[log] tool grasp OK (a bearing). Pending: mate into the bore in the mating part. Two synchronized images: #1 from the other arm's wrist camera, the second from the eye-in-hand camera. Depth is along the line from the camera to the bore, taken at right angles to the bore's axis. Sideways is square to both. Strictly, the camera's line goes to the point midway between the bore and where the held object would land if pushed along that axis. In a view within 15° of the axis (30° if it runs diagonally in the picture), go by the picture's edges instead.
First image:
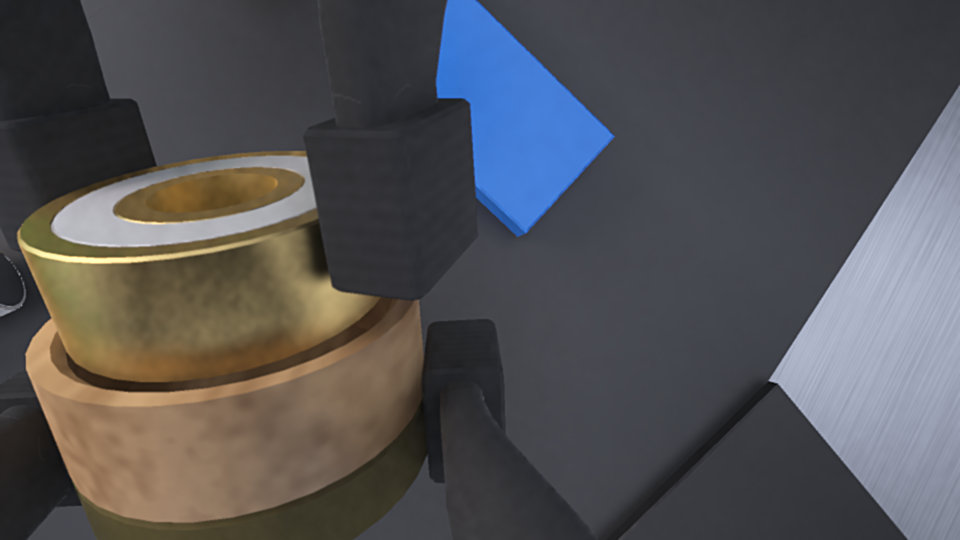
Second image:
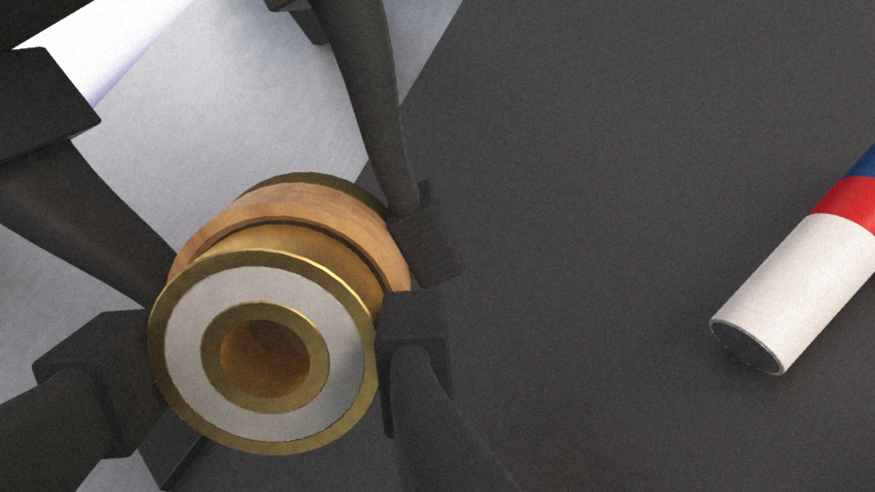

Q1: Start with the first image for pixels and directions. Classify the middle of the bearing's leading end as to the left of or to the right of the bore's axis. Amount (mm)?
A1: 0.0 mm

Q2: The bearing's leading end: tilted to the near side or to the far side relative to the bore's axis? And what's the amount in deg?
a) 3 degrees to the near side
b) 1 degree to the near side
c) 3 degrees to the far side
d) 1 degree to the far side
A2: c

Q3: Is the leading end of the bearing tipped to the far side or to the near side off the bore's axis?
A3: Far side

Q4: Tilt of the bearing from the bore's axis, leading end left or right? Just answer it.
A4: Right

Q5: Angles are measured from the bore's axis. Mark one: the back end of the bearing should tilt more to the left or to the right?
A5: right
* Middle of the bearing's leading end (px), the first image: (240, 290)
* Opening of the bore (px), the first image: (242, 299)
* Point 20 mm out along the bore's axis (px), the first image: (206, 138)
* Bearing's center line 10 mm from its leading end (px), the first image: (220, 215)
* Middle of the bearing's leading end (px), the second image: (287, 322)
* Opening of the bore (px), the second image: (288, 319)
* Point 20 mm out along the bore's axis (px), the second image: (255, 386)
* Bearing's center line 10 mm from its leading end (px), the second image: (270, 350)
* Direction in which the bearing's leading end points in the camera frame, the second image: [-0.01, -0.31, 0.95]
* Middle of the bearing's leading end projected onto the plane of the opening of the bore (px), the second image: (288, 319)
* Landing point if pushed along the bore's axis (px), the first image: (242, 299)
